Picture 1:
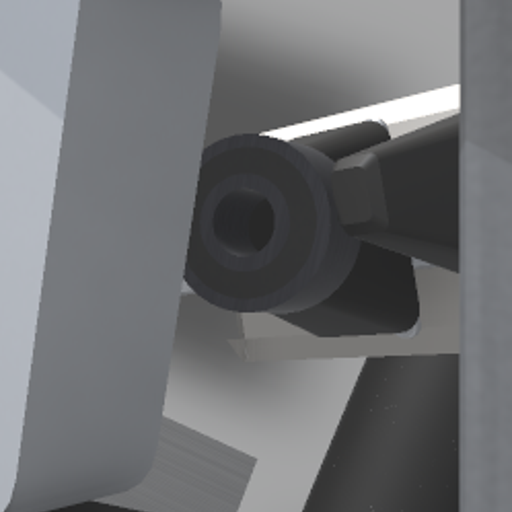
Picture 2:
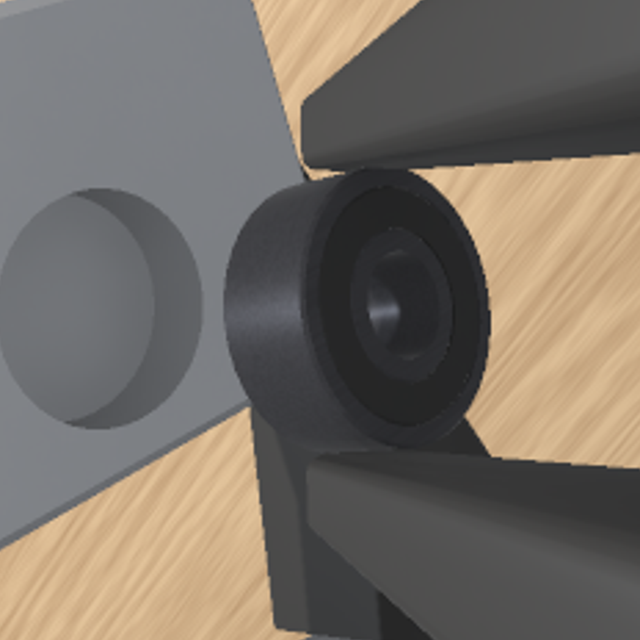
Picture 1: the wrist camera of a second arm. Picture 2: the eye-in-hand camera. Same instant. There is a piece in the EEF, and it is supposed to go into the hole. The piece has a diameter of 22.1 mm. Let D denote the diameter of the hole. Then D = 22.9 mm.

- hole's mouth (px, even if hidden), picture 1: [78, 190]
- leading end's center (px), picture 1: [243, 222]
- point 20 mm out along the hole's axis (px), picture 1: [196, 192]
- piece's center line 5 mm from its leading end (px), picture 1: [263, 225]
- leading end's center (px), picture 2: [326, 316]
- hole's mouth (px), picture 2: [105, 308]
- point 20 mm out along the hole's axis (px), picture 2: [234, 310]
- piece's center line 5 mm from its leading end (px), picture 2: [370, 309]
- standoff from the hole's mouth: 27.4 mm
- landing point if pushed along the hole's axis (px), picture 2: [139, 312]
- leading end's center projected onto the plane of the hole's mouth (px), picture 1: [86, 224]

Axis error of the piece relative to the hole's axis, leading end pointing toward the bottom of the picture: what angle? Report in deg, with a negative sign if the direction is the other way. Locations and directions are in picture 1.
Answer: -5

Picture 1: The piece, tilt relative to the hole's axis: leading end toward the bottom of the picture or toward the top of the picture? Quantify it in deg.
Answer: up, 5 deg

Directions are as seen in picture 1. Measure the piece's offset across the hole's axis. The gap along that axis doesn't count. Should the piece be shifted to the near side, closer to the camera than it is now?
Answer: No

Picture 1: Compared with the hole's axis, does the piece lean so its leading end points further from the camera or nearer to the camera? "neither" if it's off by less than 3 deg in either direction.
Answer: nearer

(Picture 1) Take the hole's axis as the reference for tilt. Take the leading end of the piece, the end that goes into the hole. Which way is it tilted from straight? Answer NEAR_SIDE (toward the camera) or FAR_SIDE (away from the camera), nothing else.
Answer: NEAR_SIDE

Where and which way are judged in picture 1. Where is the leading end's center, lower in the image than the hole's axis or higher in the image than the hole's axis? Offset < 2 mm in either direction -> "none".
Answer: lower

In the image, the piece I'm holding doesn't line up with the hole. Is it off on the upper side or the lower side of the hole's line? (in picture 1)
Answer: lower
